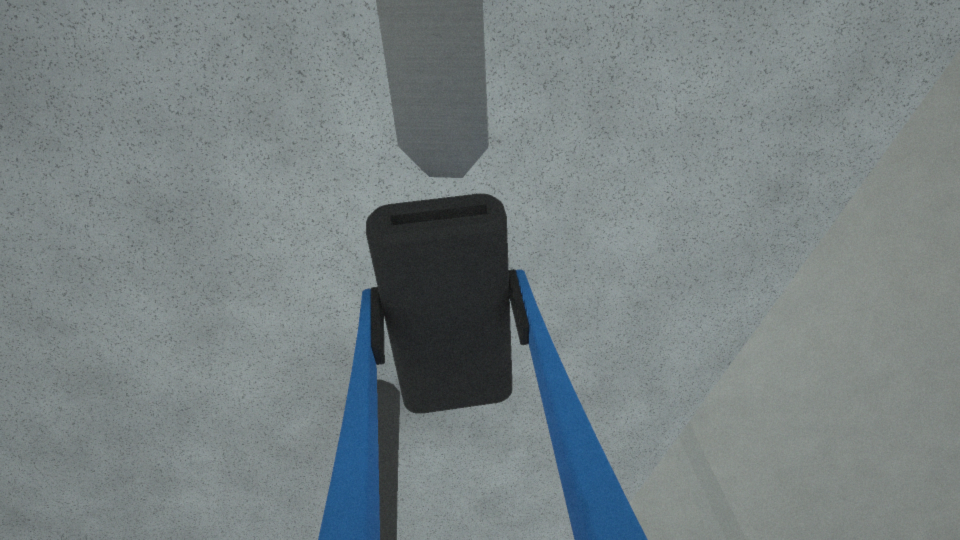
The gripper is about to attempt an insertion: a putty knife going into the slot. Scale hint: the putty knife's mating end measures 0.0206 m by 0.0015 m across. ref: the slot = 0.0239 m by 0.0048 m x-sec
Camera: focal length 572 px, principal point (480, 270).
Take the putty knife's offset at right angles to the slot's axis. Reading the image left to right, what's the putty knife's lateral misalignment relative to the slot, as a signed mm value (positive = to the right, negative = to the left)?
+2.6 mm

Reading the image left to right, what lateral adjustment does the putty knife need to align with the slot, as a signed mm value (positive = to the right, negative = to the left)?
-2.6 mm

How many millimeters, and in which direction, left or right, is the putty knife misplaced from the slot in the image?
2.6 mm, right

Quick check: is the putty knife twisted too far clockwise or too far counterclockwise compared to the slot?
clockwise

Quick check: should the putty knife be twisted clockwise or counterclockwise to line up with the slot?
counterclockwise

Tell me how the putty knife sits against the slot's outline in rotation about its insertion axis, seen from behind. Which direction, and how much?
Clockwise, 16 degrees
